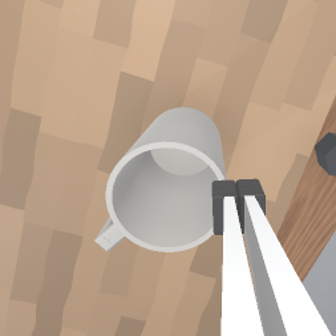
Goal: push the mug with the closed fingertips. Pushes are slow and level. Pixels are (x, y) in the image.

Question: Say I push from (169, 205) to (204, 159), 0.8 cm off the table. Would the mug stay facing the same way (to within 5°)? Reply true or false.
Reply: false
